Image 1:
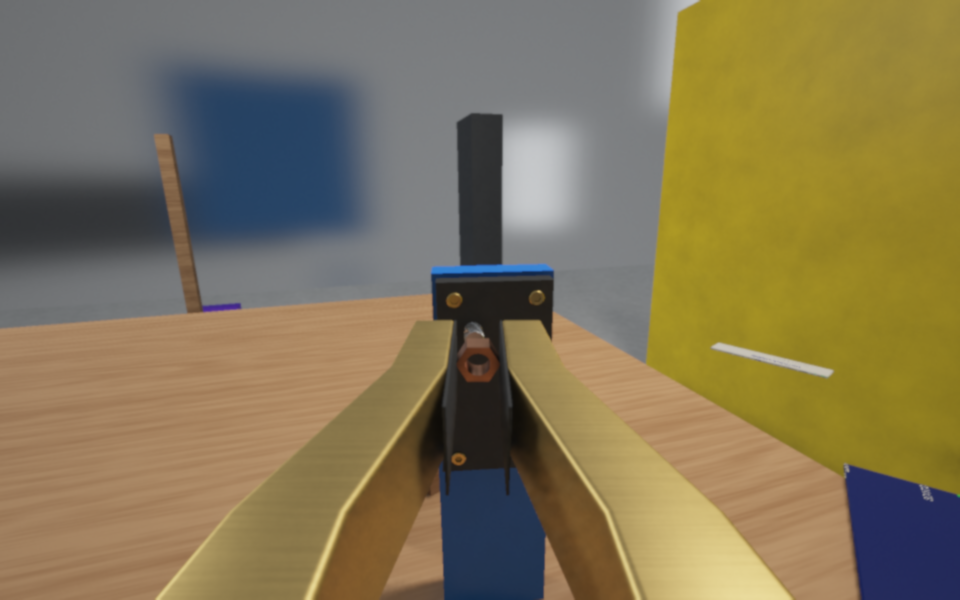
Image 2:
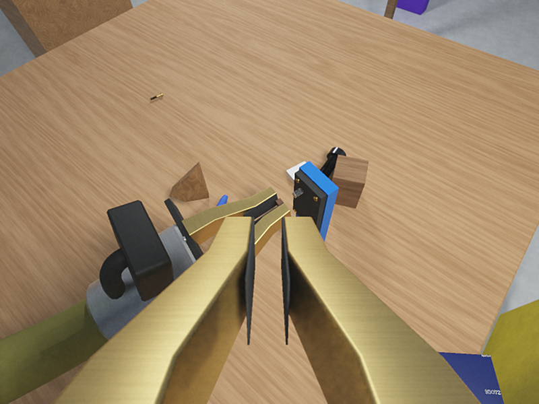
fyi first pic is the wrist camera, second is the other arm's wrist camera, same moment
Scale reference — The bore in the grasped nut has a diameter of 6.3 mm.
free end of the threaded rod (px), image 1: (474, 340)
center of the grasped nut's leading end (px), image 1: (478, 354)
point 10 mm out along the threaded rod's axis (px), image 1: (477, 353)
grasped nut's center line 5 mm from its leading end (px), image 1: (478, 364)
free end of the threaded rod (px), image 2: (293, 195)
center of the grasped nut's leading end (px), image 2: (282, 202)
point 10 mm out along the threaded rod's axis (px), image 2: (285, 200)
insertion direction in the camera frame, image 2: [0.80, -0.52, 0.30]
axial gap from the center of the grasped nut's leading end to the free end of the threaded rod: 13.8 mm
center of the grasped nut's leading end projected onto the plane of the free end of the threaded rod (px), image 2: (294, 194)
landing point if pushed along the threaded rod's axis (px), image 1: (474, 337)
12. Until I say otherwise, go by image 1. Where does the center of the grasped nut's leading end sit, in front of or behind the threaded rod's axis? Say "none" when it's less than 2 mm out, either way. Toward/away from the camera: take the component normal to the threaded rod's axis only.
none
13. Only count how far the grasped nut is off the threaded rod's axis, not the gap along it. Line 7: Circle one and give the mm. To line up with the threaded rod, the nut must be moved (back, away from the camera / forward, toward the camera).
Back, away from the camera, 1.1 mm
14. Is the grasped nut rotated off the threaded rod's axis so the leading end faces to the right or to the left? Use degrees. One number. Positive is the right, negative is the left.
5
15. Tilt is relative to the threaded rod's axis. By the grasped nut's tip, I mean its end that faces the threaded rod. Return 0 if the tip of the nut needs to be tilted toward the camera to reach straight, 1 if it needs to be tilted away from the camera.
1
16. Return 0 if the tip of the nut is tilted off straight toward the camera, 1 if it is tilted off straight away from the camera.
0
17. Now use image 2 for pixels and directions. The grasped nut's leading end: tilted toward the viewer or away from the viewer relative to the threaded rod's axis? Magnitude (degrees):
toward, 8°
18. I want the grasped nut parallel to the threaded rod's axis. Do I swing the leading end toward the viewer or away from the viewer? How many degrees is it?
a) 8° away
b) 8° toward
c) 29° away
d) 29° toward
a
